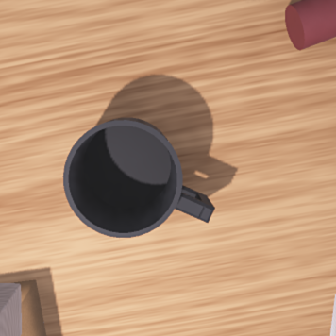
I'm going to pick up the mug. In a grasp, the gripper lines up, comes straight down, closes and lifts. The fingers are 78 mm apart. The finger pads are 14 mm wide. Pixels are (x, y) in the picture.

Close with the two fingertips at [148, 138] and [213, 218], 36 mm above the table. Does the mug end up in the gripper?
No.
